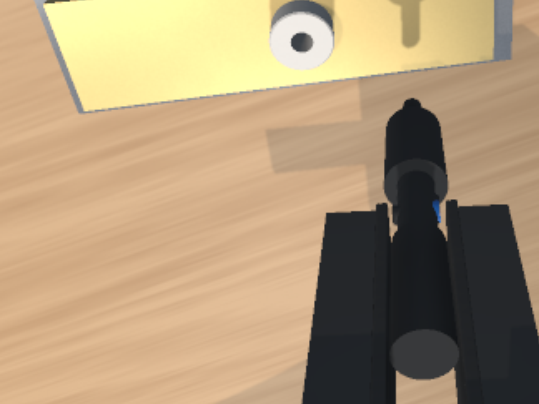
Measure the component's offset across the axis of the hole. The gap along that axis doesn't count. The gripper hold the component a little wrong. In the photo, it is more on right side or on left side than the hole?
Right side
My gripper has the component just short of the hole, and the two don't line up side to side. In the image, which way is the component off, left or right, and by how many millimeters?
Right, 23 mm
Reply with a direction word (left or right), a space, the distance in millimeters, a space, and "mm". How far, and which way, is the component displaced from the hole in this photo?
right 23 mm
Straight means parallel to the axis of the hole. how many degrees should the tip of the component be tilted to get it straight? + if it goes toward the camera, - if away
+6°
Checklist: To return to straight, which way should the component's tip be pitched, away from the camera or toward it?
The tip should be pitched 6° toward the camera.
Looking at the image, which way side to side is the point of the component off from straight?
Right
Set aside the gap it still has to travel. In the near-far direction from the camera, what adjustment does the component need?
Move it nearer the camera.
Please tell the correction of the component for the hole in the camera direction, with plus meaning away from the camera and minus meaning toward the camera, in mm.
-19 mm
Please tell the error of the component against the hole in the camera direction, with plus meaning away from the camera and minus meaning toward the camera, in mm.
+19 mm
